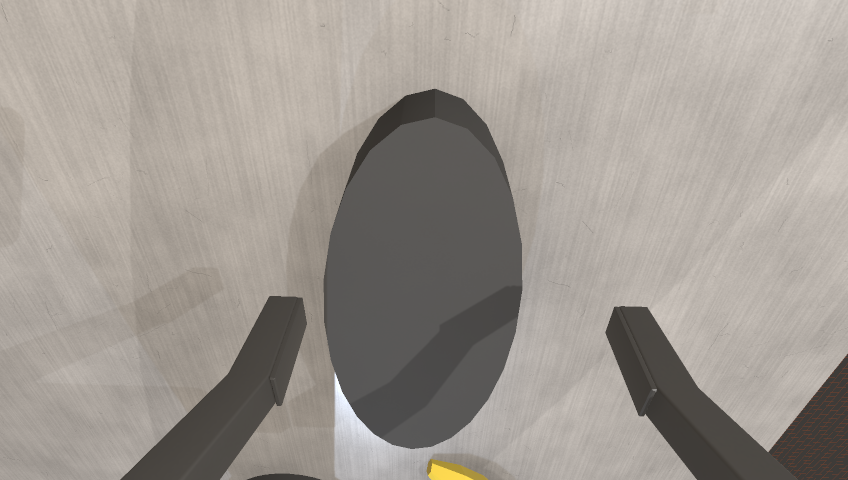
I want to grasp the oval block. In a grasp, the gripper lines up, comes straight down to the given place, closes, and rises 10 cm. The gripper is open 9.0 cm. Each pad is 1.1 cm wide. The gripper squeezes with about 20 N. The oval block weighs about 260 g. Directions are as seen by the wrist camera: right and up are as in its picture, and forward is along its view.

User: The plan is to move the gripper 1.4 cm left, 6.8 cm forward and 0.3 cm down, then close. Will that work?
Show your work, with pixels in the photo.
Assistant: Open fingertips: (312, 293) and (517, 299)
Their height above the table: 0.6 cm
Way in: clear.
The fingers overlap it by 2.1 cm from their tips.
Width at the pads: 7.6 cm
Once gripped, the pads press on it head-on.
Weight: about 260 g
Center of mass: (421, 304), 0.3 cm horizontally from the middle of where it's gripped
The pads can hold that.
Answer: Yes
